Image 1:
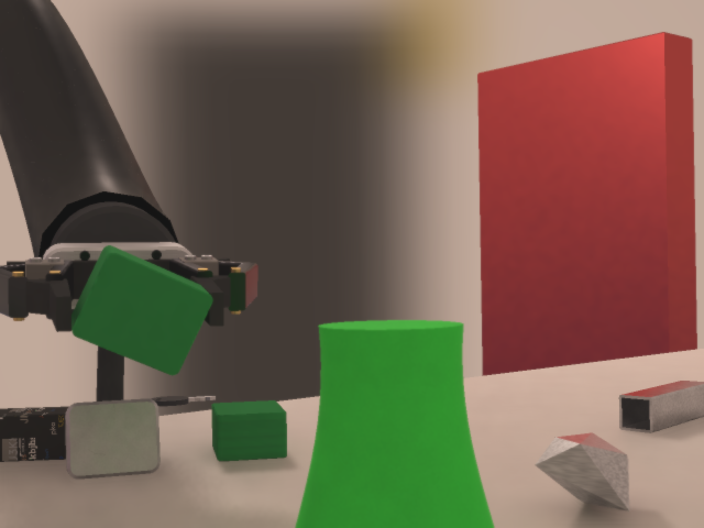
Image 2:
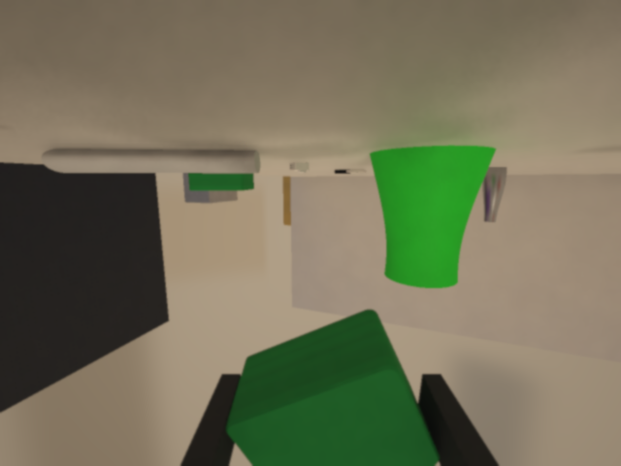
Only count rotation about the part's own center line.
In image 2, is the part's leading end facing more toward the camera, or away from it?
Away
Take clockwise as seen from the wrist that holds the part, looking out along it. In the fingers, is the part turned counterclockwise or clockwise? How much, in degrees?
Counterclockwise, 25°
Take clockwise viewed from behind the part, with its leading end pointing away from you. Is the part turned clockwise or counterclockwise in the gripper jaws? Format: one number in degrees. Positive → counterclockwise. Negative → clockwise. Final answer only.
25
